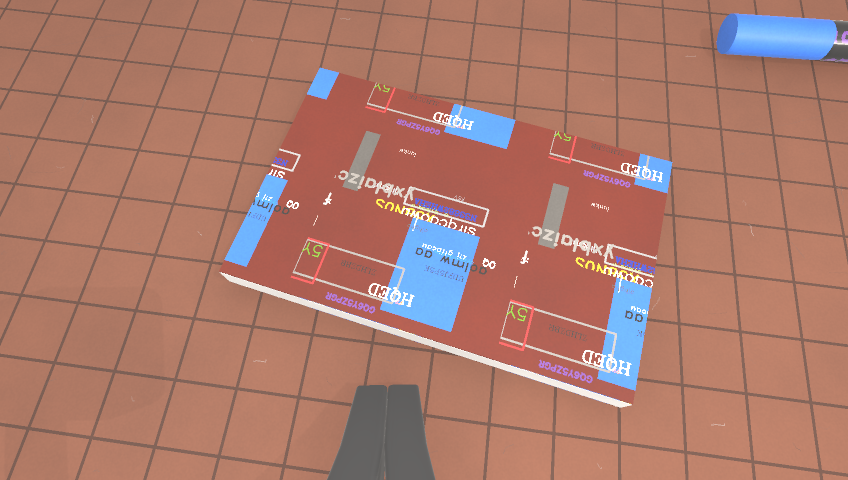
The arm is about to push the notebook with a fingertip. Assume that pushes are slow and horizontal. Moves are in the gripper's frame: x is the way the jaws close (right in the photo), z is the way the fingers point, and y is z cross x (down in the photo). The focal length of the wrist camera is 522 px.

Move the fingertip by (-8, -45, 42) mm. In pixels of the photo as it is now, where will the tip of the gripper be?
(366, 226)

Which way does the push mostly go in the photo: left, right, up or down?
up

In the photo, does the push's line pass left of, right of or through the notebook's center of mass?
Left of it

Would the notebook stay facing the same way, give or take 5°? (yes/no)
no
